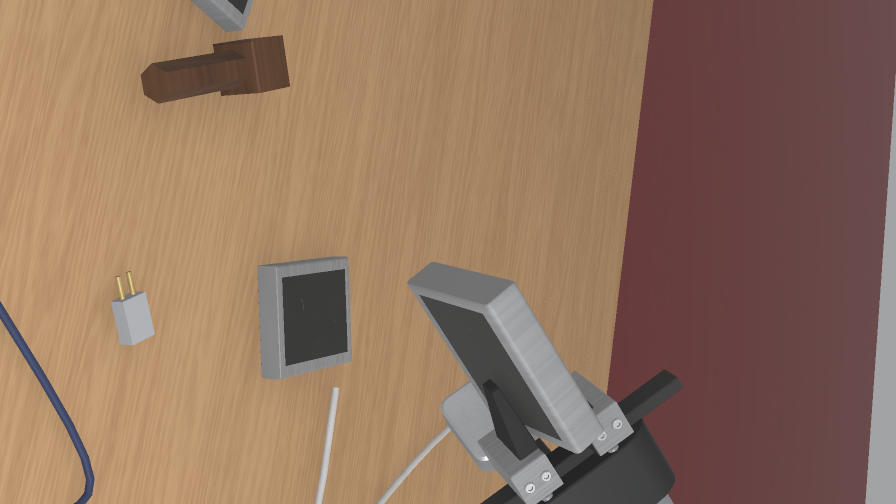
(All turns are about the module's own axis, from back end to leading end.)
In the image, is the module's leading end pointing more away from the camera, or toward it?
toward
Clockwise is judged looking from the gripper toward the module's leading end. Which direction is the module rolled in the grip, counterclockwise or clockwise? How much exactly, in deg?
clockwise, 11°
